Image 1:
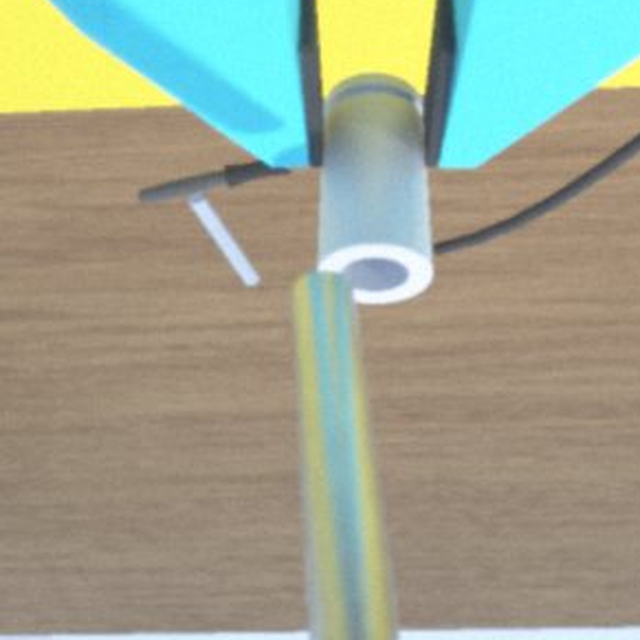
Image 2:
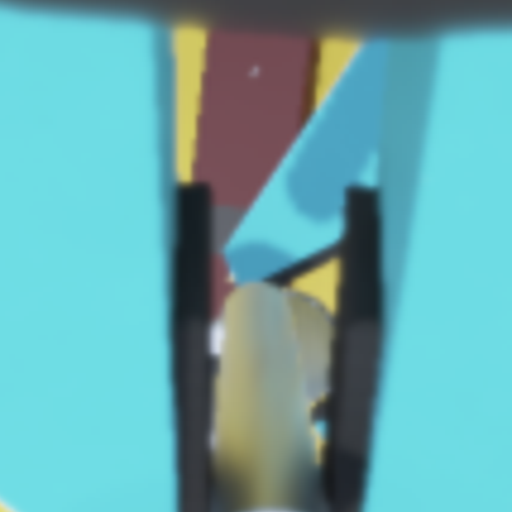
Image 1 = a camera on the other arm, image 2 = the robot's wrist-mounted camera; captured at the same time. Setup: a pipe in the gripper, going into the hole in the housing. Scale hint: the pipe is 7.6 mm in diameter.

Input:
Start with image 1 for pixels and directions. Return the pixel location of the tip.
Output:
[322, 292]
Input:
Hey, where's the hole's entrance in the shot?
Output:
[374, 275]
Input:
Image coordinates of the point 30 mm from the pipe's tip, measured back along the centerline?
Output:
[345, 537]
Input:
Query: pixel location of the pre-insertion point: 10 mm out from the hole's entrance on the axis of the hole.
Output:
[375, 344]
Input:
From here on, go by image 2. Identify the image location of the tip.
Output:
[257, 316]
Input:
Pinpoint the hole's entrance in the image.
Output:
[226, 394]
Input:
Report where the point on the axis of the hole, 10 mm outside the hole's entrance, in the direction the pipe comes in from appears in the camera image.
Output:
[202, 412]
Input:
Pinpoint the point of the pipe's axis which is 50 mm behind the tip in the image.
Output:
[262, 405]
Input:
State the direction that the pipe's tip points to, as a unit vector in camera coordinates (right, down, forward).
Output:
[-0.01, -0.22, 0.98]
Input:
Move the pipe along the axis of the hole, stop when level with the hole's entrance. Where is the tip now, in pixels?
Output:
[275, 304]
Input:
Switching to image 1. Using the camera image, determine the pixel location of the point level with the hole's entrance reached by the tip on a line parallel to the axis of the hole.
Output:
[325, 233]
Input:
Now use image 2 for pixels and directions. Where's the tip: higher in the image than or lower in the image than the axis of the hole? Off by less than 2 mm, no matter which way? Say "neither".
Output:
higher
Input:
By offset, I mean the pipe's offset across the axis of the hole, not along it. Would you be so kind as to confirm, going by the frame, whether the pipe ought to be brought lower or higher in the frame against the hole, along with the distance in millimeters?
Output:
Lower, 10.7 mm
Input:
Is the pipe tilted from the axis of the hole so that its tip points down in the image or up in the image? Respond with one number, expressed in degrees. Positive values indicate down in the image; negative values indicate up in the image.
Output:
1.2
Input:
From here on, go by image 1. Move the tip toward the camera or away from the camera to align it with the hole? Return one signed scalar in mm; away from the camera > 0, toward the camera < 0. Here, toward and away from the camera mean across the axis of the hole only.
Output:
10.3
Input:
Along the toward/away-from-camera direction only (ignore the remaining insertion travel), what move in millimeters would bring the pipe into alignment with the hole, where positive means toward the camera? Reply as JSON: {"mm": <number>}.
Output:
{"mm": -10.3}
